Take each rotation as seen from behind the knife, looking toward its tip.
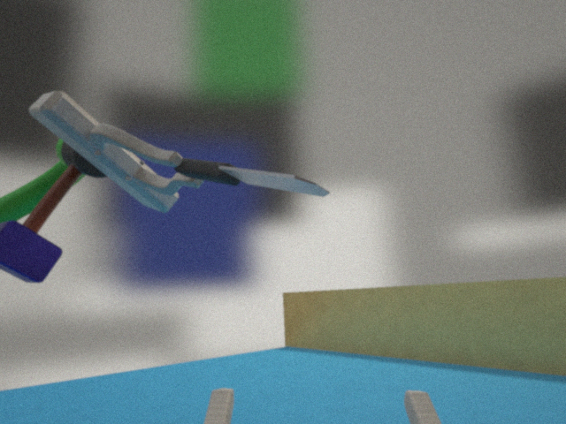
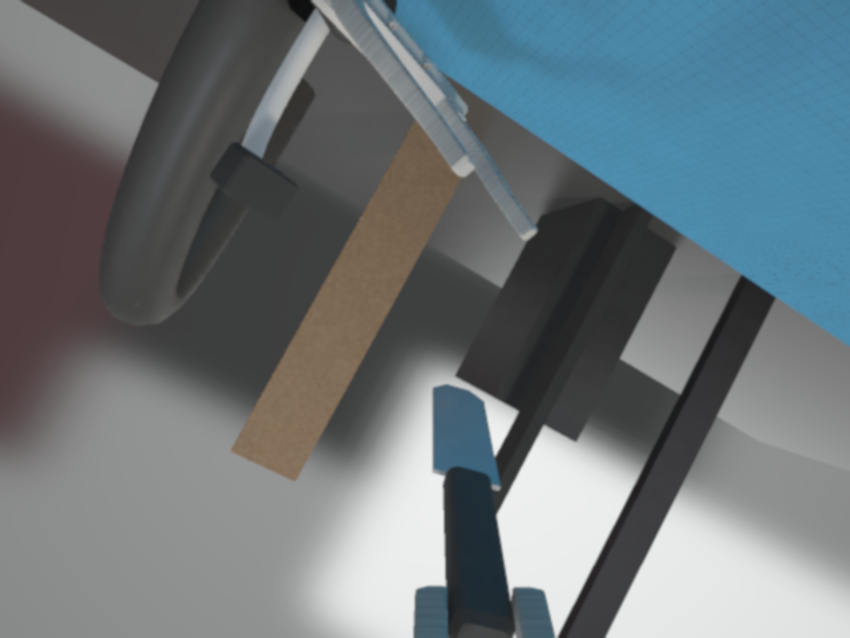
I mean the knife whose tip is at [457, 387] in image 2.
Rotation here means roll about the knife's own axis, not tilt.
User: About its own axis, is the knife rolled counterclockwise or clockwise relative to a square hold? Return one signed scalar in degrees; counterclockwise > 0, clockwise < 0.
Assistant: -17

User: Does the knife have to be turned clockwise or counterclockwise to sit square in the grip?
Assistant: Counterclockwise
